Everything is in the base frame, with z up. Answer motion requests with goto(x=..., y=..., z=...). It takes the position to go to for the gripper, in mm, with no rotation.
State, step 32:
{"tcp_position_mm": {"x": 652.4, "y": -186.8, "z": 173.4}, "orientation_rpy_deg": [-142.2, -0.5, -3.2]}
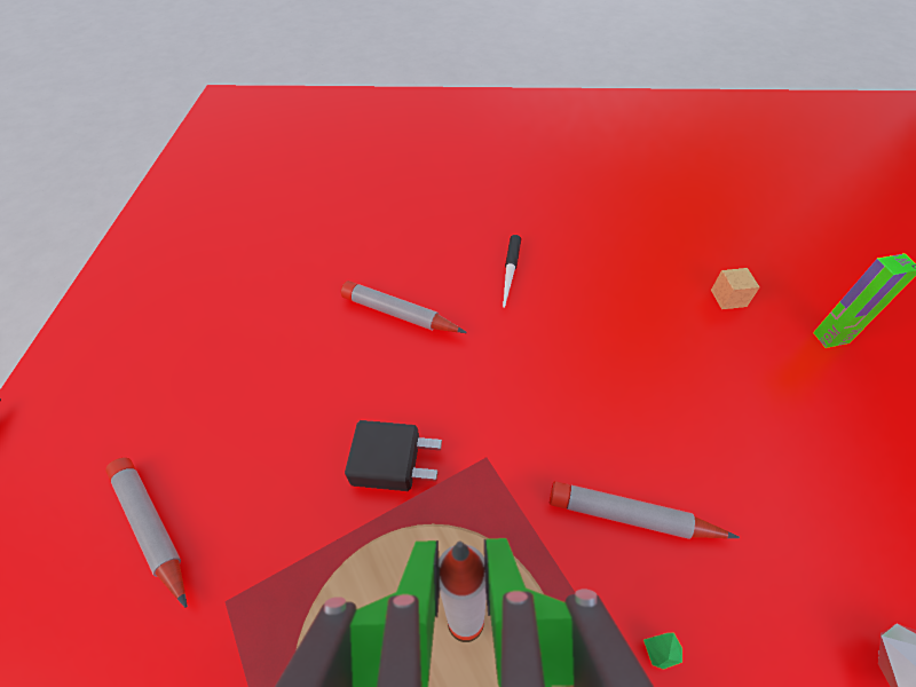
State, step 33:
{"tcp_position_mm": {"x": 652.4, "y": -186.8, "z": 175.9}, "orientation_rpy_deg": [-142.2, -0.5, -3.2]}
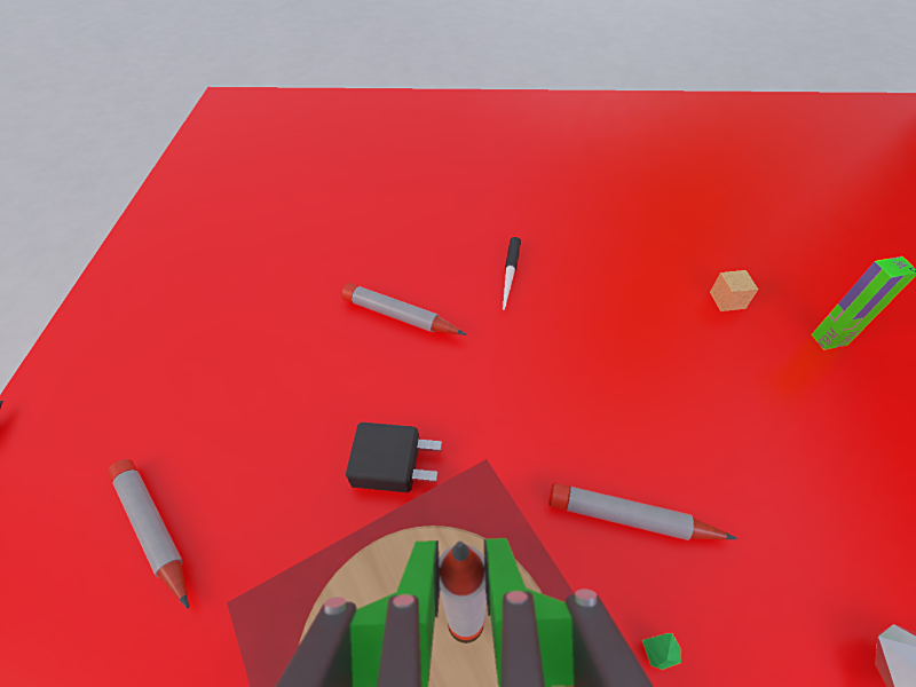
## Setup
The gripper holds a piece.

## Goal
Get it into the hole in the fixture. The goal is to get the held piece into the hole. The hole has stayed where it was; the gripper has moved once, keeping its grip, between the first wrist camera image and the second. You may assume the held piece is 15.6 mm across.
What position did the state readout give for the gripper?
{"x": 652.4, "y": -186.8, "z": 175.9}
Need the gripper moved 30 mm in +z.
goto(x=652.4, y=-186.8, z=205.9)
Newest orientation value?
[-142.2, -0.5, -3.2]
